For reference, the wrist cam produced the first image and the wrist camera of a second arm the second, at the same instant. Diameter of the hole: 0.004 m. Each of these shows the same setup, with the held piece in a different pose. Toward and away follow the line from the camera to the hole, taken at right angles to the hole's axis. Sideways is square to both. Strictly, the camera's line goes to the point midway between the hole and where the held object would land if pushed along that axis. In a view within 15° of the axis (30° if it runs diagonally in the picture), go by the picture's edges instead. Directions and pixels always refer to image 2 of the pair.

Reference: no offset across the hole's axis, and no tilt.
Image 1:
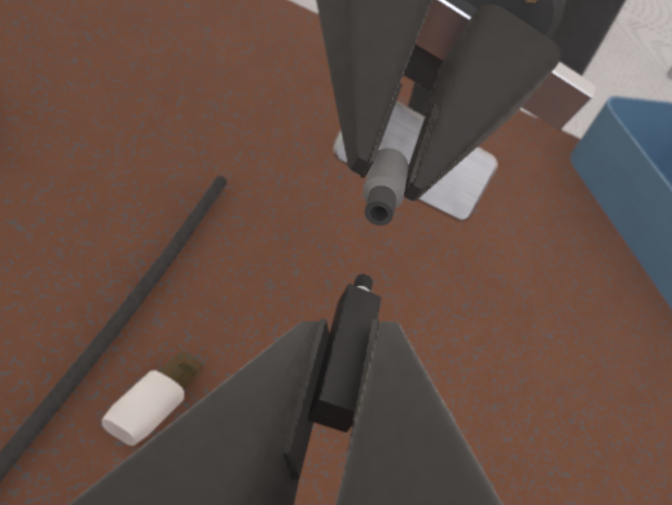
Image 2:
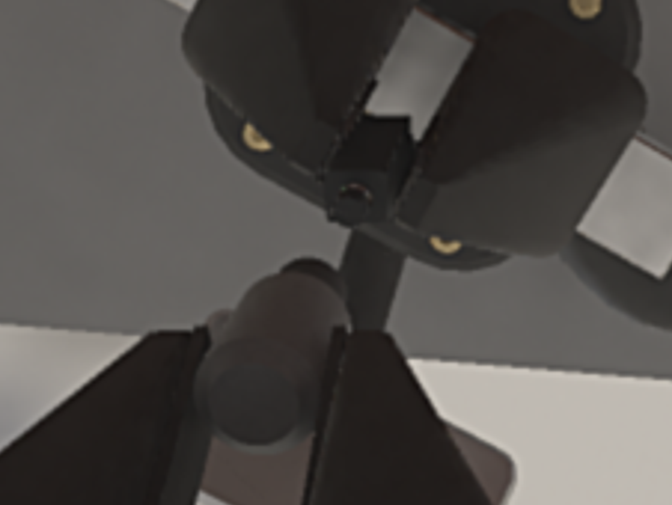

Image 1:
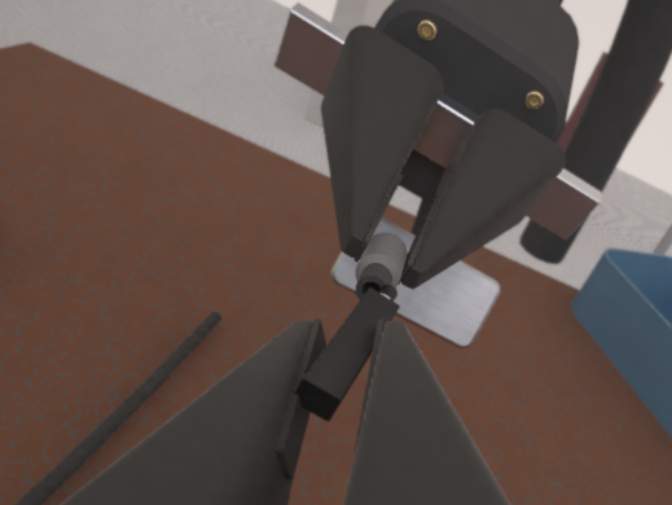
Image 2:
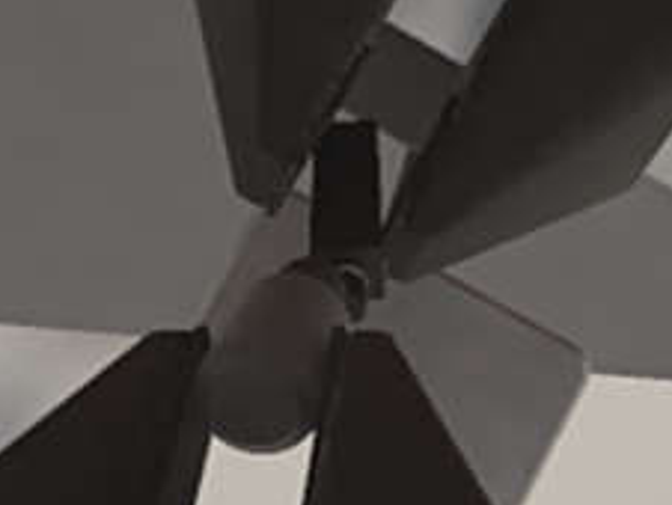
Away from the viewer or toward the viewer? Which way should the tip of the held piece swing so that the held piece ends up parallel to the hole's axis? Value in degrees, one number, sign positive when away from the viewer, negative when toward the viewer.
-8
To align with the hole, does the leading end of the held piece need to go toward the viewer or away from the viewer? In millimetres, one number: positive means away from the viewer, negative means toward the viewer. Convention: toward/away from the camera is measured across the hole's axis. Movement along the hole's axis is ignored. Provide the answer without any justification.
0
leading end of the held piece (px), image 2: (347,309)
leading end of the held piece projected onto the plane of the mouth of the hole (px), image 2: (346,311)
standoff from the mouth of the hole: 1 mm

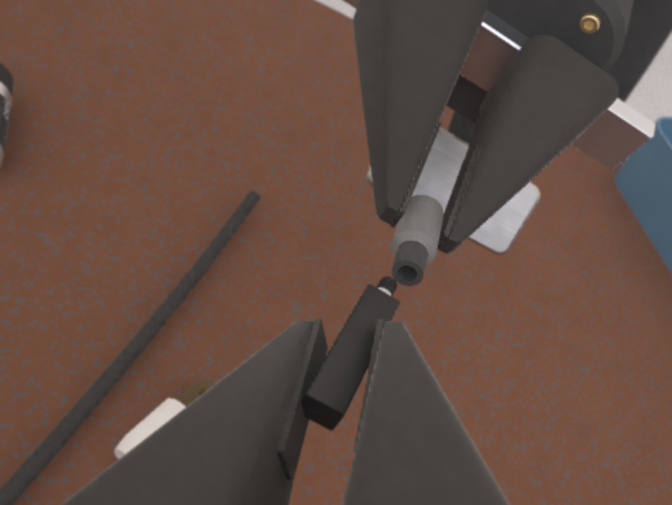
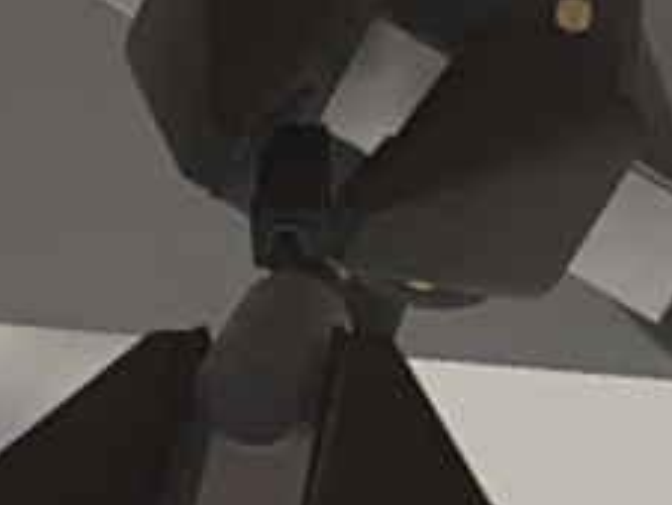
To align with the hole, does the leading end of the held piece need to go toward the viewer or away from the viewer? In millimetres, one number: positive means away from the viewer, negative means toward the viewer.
0
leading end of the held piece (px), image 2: (284,261)
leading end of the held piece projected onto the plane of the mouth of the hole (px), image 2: (278,273)
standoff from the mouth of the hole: 3 mm

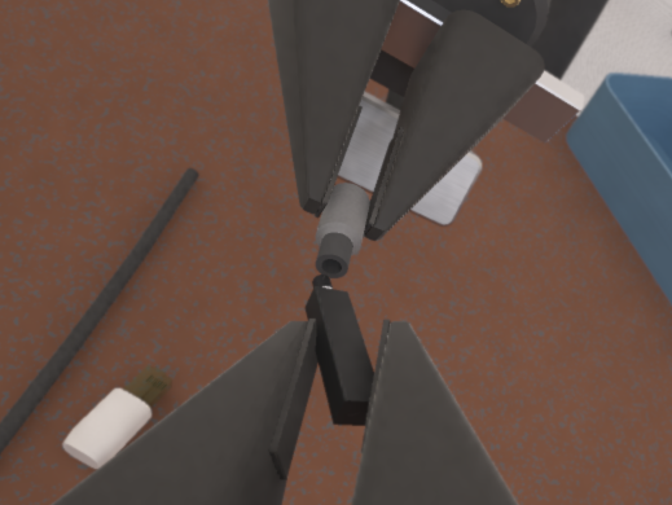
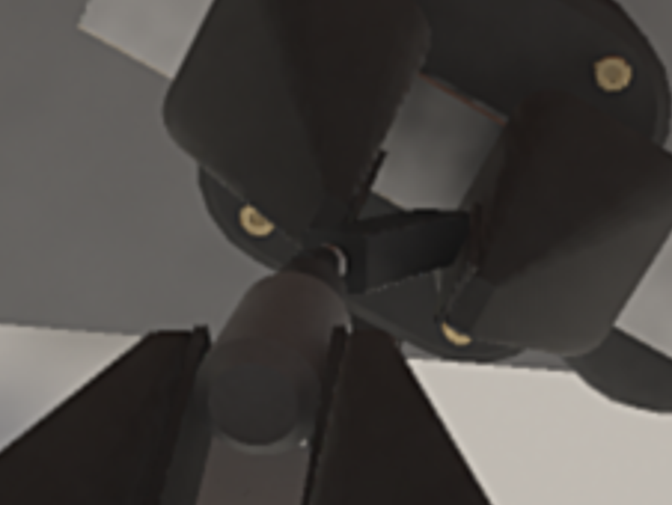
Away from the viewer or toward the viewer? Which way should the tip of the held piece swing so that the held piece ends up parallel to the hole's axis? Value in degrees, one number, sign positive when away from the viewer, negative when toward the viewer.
2
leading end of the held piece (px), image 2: (305,269)
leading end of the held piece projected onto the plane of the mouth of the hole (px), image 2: (296,286)
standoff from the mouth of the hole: 4 mm

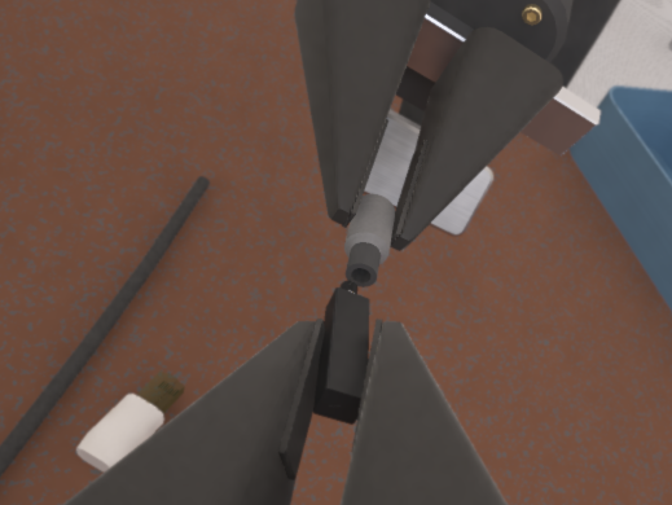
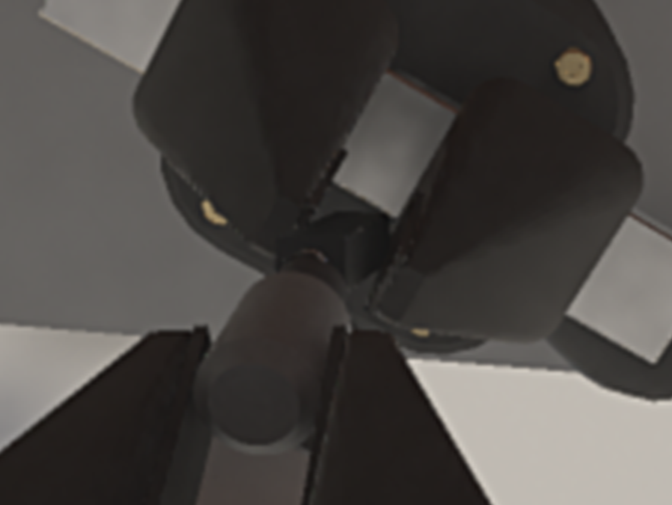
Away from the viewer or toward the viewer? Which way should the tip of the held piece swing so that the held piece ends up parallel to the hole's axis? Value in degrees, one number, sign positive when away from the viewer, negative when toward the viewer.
9
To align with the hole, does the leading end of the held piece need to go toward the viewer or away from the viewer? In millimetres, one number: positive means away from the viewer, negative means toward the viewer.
-1
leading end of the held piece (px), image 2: (297,274)
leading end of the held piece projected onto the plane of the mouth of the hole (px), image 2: (287,292)
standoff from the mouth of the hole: 5 mm
